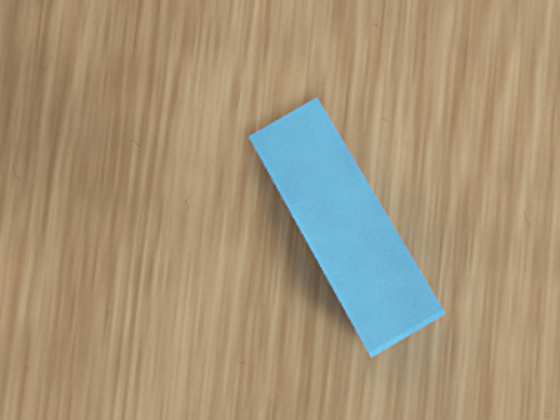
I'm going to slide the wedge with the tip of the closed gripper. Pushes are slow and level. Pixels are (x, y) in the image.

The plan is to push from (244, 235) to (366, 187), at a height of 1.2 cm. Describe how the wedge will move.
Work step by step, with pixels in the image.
In the image, it goes mostly right.
The center of mass is at (361, 253).
The push's line passes above the center of mass.
Pushing right, above the center of mass, turns it clockwise.
Answer: It slides, and turns clockwise by about 45° (seen from above).
